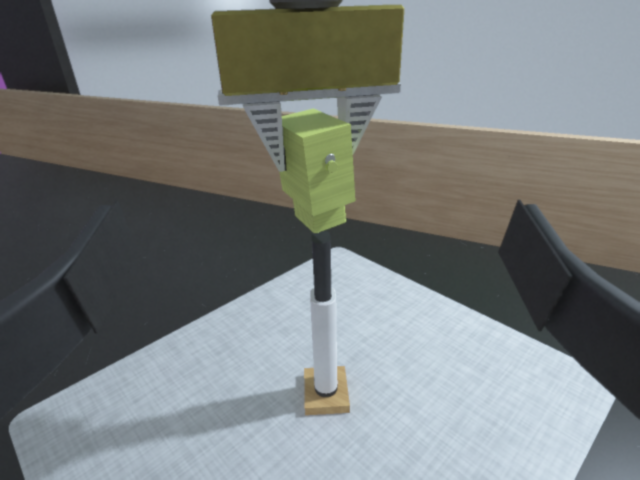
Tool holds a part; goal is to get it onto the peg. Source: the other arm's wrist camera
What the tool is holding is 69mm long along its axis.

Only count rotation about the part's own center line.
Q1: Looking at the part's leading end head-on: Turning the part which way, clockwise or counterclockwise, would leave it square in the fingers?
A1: counterclockwise
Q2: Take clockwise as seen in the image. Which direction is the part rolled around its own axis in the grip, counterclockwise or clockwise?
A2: counterclockwise
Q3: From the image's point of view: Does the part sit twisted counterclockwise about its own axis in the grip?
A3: yes
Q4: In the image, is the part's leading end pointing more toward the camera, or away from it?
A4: away
